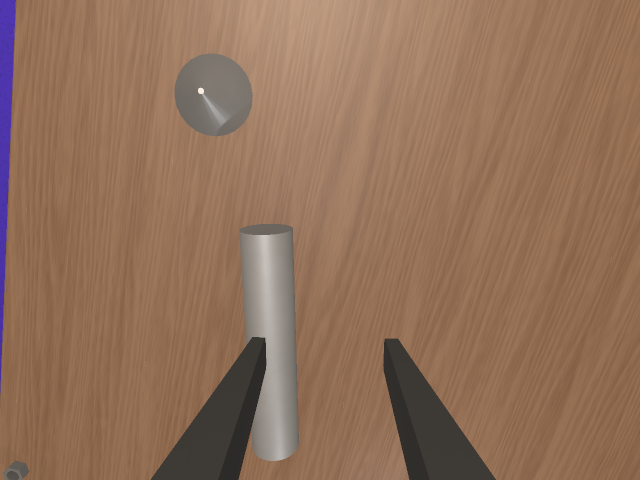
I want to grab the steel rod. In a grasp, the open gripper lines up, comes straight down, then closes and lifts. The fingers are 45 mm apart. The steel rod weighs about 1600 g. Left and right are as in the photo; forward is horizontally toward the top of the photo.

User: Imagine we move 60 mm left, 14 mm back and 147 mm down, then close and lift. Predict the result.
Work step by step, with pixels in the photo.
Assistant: Open fingertips: (214, 267) and (275, 268)
Their height above the table: 20 mm
Way in: a finger hits the steel rod at (272, 283).
Answer: A finger hits the steel rod on the way in.
